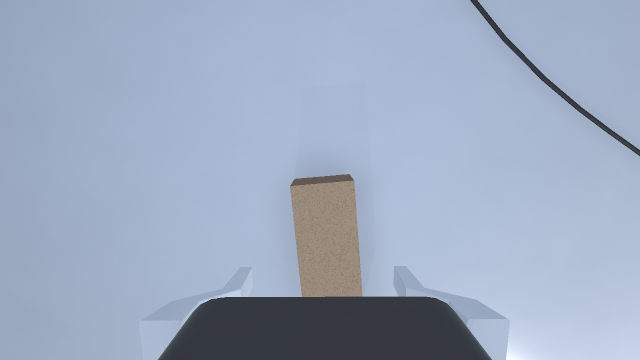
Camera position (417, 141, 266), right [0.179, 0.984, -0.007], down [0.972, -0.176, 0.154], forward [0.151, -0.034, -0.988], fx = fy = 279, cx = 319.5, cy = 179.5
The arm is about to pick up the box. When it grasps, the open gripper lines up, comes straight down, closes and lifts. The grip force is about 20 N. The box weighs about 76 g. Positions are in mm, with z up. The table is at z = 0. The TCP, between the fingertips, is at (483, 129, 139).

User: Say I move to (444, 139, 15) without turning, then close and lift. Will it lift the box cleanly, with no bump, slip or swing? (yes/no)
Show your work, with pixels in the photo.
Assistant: Open fingertips: (286, 167) and (362, 167)
Their height above the table: 15 mm
Way in: clear.
Between the pads: nothing. They close 3 mm to the side of it.
Answer: no

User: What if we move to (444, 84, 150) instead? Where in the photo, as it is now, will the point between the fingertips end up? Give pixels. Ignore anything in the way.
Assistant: (203, 222)

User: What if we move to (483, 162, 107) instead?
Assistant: (375, 241)

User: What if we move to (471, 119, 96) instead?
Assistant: (303, 227)

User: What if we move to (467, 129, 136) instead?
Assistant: (317, 243)
